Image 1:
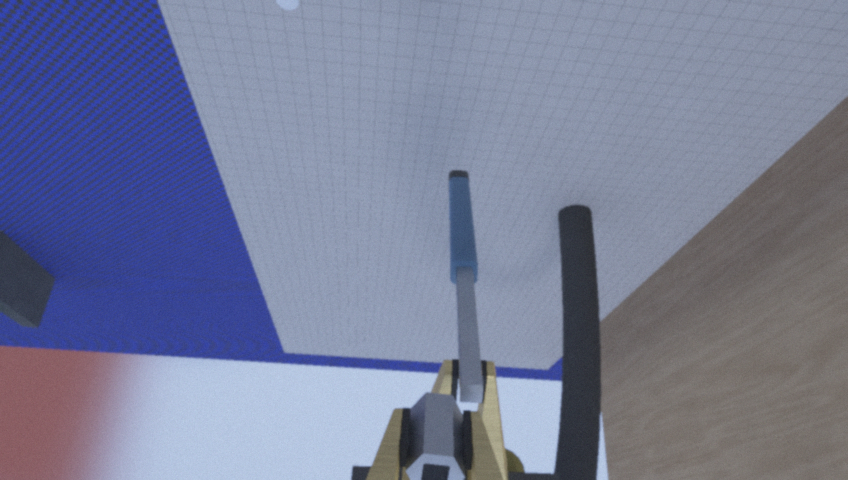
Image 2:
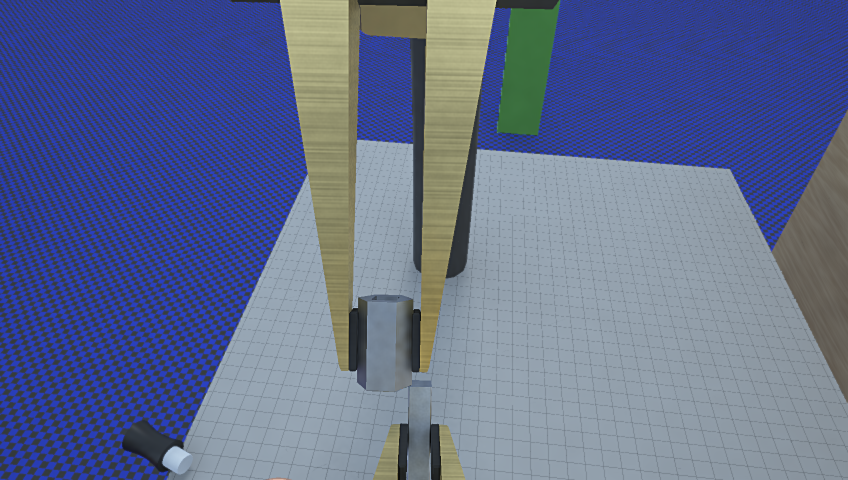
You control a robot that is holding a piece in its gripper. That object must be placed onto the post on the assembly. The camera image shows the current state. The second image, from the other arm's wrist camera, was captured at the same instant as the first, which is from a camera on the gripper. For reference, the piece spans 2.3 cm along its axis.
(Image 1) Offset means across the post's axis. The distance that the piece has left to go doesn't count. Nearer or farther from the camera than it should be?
farther
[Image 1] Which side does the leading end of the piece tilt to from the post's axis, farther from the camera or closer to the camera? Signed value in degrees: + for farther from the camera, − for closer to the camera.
0
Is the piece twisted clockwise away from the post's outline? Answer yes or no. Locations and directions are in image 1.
Yes
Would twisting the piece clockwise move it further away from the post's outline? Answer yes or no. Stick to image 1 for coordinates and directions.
Yes
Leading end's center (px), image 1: (436, 410)
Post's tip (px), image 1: (471, 393)
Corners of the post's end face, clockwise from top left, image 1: (460, 384), (483, 385), (481, 403), (459, 402)
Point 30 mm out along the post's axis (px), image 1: (476, 477)
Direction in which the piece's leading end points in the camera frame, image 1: [0.03, -0.43, 0.90]
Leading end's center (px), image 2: (384, 384)
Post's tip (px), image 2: (420, 383)
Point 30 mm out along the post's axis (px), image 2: (422, 275)
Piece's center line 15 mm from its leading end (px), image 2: (385, 329)
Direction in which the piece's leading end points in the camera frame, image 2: [-0.02, 1.00, 0.05]
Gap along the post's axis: 1.2 mm
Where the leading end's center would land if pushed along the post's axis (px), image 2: (384, 388)
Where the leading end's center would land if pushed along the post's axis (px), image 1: (436, 407)
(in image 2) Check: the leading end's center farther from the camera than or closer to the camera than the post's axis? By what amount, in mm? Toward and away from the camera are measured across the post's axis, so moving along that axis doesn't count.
5.3 mm closer
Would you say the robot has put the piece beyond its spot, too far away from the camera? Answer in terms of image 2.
No
